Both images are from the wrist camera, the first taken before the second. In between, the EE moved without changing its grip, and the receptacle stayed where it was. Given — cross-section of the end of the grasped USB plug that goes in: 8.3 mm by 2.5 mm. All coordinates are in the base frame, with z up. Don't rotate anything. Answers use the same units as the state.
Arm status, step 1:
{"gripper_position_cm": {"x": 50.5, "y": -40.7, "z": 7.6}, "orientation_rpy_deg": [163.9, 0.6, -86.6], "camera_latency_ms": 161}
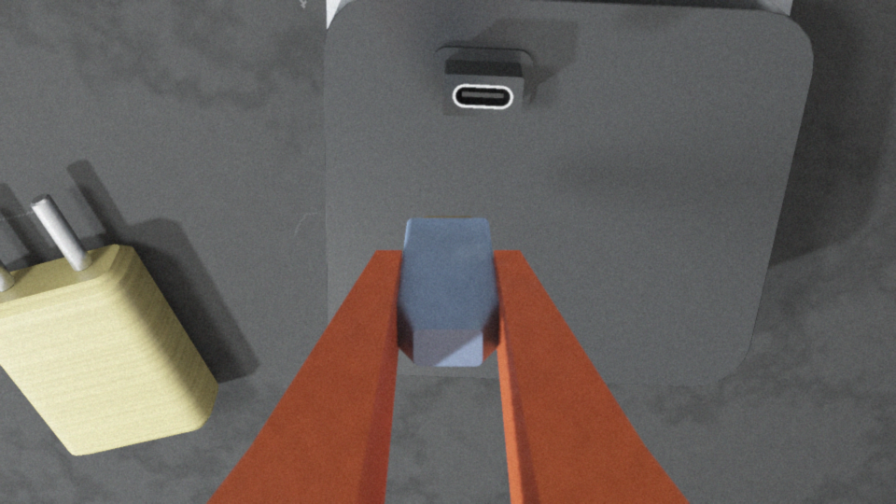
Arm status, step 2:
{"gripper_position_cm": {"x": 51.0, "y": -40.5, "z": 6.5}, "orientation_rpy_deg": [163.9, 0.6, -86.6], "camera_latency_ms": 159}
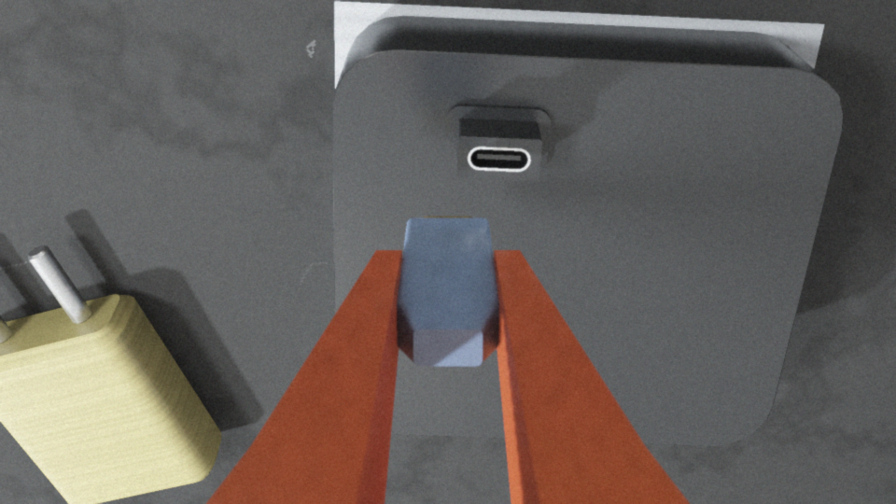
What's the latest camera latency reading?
159 ms
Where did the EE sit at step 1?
{"x": 50.5, "y": -40.7, "z": 7.6}
